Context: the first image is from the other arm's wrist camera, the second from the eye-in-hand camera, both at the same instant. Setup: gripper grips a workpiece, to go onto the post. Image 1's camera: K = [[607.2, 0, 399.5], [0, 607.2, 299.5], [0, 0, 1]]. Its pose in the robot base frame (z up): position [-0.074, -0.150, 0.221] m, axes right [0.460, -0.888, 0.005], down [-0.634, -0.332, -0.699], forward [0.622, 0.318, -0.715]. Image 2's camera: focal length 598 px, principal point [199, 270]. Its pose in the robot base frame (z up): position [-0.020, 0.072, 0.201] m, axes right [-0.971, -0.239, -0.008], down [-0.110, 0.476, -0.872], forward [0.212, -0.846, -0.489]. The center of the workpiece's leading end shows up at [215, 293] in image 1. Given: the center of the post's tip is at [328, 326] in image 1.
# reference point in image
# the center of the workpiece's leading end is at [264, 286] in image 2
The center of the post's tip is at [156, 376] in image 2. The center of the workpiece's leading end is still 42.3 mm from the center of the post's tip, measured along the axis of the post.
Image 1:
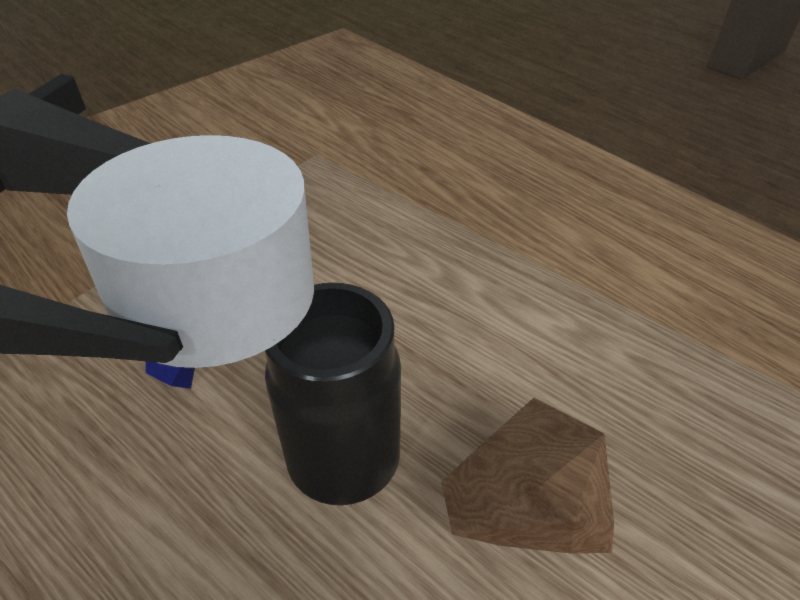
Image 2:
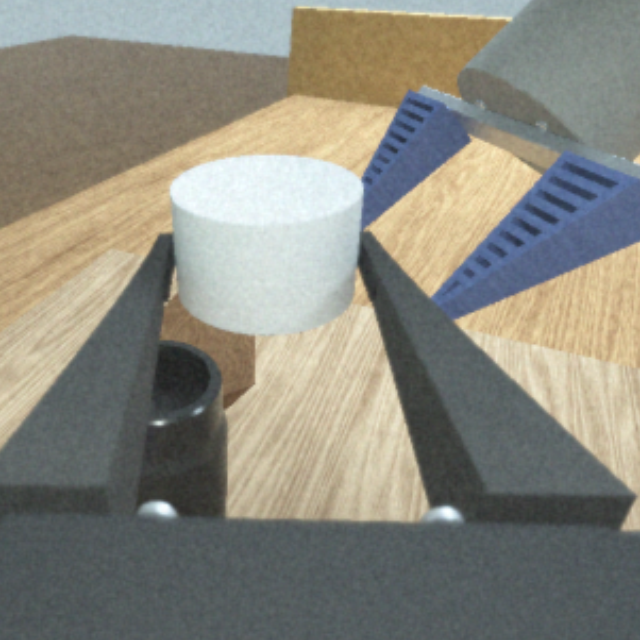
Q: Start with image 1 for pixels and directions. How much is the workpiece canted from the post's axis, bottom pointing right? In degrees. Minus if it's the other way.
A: -2
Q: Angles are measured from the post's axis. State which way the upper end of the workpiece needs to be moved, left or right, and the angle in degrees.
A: Left, 2 degrees
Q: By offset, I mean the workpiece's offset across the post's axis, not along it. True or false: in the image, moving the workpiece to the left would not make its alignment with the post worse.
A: False
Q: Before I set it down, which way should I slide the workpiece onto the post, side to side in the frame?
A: Right
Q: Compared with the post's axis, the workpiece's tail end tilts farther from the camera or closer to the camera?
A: Farther
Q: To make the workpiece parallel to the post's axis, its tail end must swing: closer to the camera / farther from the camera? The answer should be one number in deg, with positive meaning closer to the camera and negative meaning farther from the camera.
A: 2
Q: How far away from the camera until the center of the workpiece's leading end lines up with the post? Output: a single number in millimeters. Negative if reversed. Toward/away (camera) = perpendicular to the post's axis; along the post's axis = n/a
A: 20.5
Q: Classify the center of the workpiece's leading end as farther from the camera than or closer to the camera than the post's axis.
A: Closer
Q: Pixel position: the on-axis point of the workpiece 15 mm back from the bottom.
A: [203, 243]
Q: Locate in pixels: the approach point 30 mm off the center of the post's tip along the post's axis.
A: [320, 255]
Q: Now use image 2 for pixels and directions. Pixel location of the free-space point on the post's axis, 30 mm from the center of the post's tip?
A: [152, 297]
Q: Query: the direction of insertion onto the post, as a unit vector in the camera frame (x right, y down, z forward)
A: [0.01, 0.87, 0.49]
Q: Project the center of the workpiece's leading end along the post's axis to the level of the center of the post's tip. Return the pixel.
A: [258, 406]
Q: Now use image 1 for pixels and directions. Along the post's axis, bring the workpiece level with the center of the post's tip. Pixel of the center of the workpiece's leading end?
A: [246, 397]
